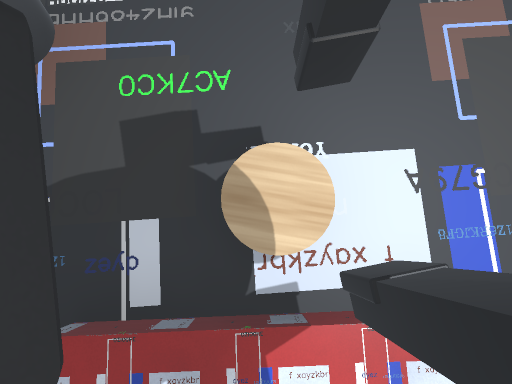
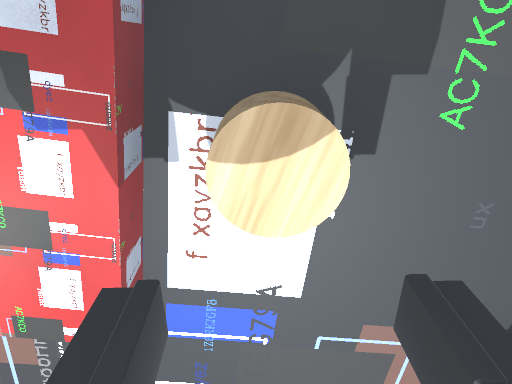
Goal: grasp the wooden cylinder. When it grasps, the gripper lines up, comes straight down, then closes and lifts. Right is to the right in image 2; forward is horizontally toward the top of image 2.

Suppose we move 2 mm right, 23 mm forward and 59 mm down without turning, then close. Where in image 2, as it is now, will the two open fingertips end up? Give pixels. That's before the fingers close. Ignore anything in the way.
[196, 157] and [353, 155]

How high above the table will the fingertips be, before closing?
14 mm

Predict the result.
It's held firmly, and lifts cleanly.

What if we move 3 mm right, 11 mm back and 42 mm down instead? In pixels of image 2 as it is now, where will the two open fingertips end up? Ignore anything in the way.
[200, 250] and [359, 247]

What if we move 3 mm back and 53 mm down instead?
[194, 221] and [345, 218]

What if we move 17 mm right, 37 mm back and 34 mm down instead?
[234, 314] and [388, 310]

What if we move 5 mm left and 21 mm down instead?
[165, 261] and [358, 257]

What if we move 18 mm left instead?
[99, 308] and [334, 303]
